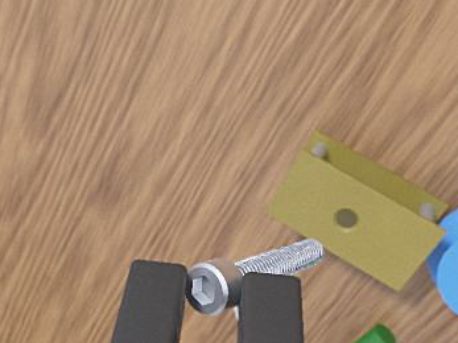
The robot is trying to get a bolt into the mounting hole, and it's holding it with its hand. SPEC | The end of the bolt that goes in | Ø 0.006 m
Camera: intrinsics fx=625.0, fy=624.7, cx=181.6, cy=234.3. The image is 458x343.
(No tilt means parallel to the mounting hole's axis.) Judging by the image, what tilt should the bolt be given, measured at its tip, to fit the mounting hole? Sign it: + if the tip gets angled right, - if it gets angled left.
-20°
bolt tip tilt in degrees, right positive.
20
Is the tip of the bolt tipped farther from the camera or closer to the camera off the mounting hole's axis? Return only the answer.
farther
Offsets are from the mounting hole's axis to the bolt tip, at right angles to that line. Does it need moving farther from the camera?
Yes.
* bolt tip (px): (312, 251)
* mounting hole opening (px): (346, 220)
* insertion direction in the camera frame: [0.37, -0.42, 0.82]
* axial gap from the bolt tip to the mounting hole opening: 89.2 mm
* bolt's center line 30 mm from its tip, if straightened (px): (278, 326)
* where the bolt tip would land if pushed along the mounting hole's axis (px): (366, 133)
